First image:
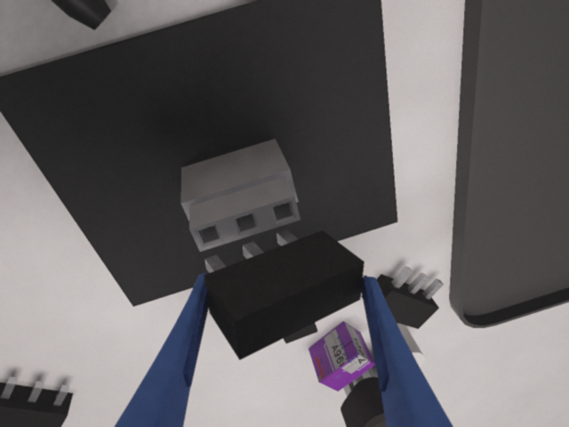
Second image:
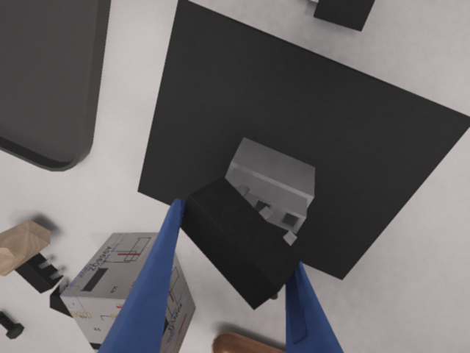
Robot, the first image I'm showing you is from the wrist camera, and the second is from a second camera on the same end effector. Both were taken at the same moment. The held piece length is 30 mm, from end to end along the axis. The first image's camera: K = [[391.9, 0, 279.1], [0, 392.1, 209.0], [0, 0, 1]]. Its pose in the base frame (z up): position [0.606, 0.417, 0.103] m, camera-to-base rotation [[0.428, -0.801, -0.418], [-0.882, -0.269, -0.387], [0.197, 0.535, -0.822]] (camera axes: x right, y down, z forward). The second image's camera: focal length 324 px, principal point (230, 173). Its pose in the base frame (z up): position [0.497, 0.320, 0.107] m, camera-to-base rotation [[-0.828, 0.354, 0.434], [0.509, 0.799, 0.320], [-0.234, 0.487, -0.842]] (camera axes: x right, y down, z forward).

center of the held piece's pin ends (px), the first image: (248, 248)
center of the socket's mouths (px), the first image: (246, 224)
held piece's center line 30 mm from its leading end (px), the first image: (305, 308)
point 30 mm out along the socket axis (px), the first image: (262, 293)
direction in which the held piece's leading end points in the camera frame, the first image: [-0.52, -0.42, 0.74]
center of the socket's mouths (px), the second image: (261, 208)
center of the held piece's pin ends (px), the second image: (267, 212)
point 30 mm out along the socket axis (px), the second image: (247, 264)
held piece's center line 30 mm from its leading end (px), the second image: (222, 252)
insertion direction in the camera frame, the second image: [0.23, -0.49, 0.84]
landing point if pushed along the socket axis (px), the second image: (269, 202)
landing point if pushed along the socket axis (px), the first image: (245, 235)
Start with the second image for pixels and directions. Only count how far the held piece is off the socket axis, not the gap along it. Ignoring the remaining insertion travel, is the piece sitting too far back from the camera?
No.
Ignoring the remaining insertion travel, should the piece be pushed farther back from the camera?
Yes.
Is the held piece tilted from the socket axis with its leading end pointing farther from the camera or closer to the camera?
farther
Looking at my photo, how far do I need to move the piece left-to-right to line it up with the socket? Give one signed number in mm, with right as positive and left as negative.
-2.2 mm
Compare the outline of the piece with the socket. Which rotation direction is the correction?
Counterclockwise
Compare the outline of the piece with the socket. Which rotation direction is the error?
Clockwise
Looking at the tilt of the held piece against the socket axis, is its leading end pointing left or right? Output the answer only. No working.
right
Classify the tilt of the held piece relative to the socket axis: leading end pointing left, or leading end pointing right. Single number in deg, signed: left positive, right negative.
-20
